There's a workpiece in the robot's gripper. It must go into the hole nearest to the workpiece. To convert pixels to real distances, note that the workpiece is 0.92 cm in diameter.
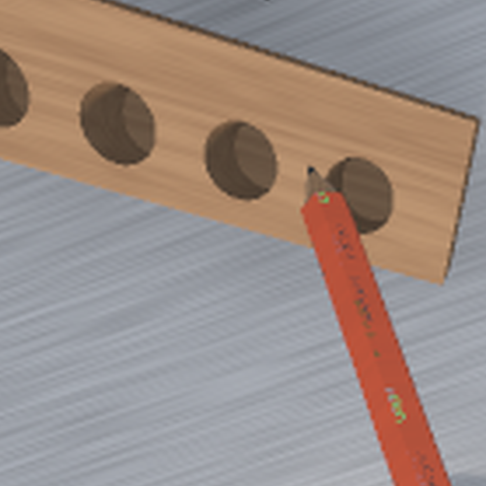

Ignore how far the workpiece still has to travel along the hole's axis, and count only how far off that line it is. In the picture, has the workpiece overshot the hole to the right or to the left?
It has overshot to the left.
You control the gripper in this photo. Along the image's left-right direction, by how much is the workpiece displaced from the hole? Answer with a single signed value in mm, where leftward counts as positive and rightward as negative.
+3.8 mm
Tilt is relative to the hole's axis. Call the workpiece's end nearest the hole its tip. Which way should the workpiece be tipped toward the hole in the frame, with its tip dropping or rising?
dropping
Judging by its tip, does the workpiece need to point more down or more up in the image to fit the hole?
down
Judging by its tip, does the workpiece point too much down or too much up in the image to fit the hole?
up
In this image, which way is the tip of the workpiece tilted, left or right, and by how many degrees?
Left, 18 degrees
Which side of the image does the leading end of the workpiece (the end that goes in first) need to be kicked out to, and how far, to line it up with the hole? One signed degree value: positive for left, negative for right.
-18°
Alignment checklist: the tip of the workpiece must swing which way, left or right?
right
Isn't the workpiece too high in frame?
Yes
